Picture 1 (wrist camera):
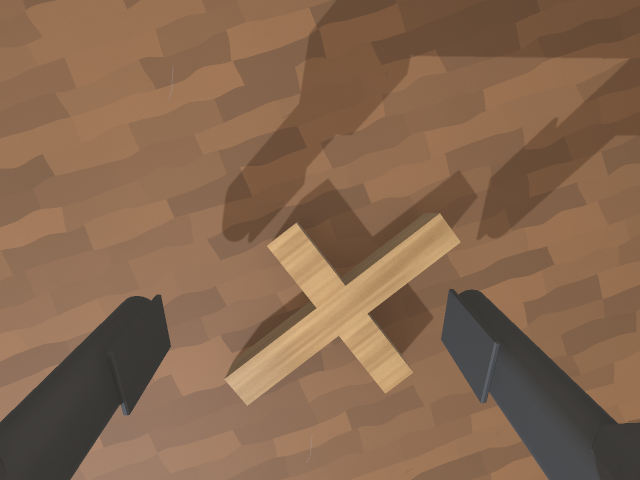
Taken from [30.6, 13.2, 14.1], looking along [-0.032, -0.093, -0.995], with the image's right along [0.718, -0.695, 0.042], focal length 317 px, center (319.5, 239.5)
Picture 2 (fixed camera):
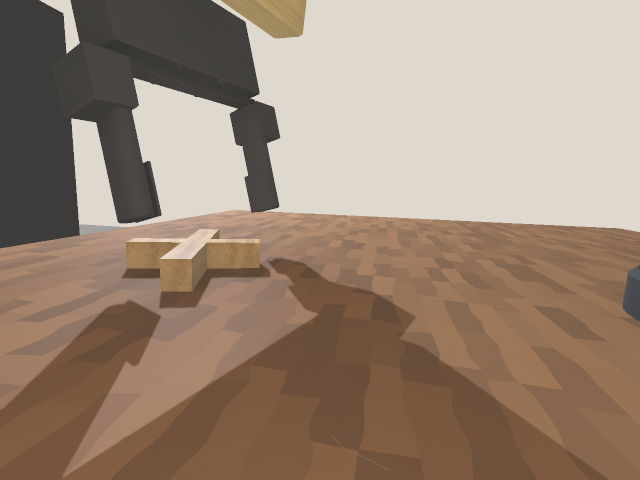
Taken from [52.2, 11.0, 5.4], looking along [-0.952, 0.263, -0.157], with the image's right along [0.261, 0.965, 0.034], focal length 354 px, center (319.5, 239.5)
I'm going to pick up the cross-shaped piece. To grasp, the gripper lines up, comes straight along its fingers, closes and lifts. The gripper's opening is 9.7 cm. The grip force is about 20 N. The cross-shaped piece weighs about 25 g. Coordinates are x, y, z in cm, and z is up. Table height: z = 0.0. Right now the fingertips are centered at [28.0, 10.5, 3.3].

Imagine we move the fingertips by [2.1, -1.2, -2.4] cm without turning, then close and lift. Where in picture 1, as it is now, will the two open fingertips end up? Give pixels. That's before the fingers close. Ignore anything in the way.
[248, 287] and [473, 283]

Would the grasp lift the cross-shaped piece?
Yes

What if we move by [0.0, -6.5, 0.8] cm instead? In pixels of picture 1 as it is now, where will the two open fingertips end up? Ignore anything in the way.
[299, 461] and [575, 449]

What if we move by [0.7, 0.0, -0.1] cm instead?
[181, 306] and [457, 300]

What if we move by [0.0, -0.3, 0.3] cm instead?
[169, 330] and [454, 324]

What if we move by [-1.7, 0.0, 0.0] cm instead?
[133, 353] and [410, 346]

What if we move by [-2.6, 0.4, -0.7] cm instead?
[117, 355] and [379, 348]

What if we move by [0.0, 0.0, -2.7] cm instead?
[194, 299] and [418, 295]

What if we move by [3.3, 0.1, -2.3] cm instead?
[244, 244] and [475, 241]
